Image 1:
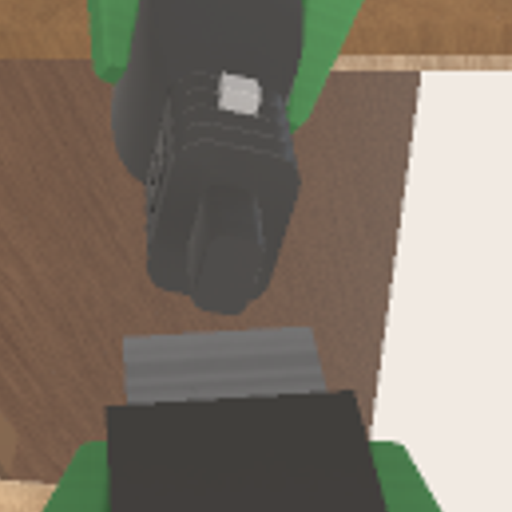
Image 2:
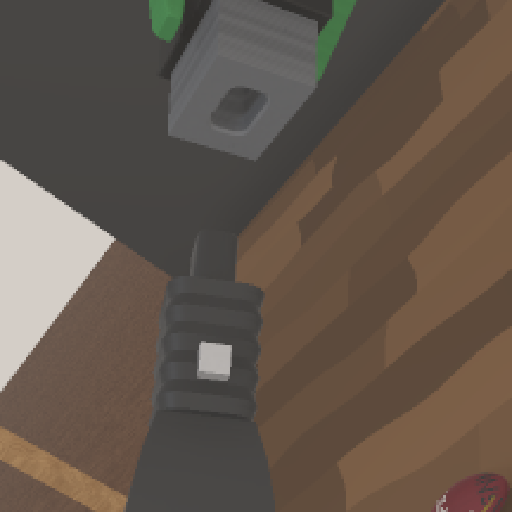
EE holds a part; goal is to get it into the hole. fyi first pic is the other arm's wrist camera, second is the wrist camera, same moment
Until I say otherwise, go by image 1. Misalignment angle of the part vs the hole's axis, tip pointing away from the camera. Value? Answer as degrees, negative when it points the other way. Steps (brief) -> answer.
Tip at (228,276)
50 mm back along its center line: (202,46)
If it were straight, that would be at (186,47)
The difference has a component of 2.1 px farther from the camera
At about 7.99 px/mm, that's 2.1 / 7.99 = 0.3 mm
Its rear end leans asin(0.3 / 50) = 0° that way
Final answer: 0

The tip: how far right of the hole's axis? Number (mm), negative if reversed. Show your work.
Tip at (228,276), hole at (218,422)
Gap along the axis ≈ 20.7 mm
Pushed straight in, it lands at (253,418)
Its miss has a component of 35.7 px right
Scale that way ≈ 12.8 px/mm
Offset = 35.7 / 12.8 = 2.8 mm
Final answer: 2.8

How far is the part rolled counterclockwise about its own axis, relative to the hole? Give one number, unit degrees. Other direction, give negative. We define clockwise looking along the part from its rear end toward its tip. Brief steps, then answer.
Across its tip, its midline runs from (200,271) to (255,281)
Matched to the hole, that would run from (199,277) to (256,275)
So it's rolled about 15° counterclockwise
Final answer: 15

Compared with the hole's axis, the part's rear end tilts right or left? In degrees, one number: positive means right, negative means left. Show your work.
Tip at (228,276)
50 mm back along its center line: (202,46)
If it were straight, that would be at (186,47)
The difference has a component of 16.6 px right
At about 8.56 px/mm, that's 16.6 / 8.56 = 1.9 mm
Its rear end leans asin(1.9 / 50) = 2° that way, so its tip points left
Final answer: 2
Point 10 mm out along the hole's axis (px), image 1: (207,348)
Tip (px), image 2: (214,247)
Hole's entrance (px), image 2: (238,112)
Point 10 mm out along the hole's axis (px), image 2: (236,178)
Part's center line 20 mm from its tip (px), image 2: (202,392)
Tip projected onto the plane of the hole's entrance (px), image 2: (220,106)
